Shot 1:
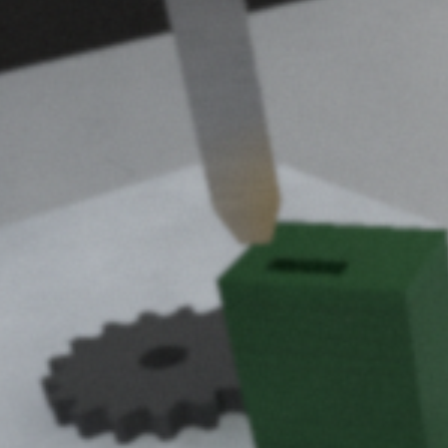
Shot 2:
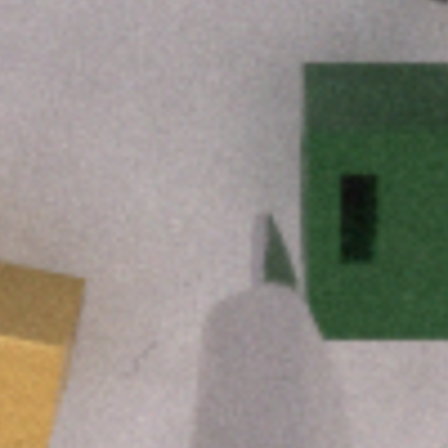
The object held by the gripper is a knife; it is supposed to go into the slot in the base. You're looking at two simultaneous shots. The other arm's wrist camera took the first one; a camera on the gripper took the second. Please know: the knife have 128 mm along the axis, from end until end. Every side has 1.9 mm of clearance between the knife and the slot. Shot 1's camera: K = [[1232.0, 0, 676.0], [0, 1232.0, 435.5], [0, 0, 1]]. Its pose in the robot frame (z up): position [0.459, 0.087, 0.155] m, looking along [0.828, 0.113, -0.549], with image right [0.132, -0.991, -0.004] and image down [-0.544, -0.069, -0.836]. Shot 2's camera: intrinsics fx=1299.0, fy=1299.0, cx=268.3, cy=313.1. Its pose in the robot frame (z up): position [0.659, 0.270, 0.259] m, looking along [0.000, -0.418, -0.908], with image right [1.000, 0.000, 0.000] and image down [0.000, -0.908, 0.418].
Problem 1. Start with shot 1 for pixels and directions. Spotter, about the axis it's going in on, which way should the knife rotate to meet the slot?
Clockwise
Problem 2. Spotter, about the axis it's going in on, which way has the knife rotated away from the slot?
Counterclockwise
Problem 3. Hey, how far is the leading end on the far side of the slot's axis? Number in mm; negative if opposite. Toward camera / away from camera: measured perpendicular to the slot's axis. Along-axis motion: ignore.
-11.8
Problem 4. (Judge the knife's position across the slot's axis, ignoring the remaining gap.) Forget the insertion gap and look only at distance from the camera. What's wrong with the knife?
Too close to the camera.
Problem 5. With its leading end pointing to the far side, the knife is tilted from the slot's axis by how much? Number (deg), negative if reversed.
0
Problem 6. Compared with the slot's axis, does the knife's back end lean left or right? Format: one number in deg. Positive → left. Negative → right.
0
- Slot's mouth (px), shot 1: (307, 265)
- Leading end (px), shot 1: (255, 242)
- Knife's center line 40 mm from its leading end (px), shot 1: (210, 25)
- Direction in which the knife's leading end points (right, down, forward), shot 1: [0.00, 0.84, 0.55]
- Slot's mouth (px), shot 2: (358, 218)
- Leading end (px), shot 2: (274, 229)
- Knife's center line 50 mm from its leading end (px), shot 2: (276, 368)
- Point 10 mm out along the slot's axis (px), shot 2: (362, 239)
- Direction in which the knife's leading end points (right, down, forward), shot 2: [0.00, -0.42, 0.91]
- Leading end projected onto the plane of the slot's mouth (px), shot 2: (274, 205)
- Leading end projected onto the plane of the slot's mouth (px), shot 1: (266, 297)
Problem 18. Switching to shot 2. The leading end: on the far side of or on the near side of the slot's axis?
Near side
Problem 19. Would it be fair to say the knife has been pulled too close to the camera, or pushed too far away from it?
pulled
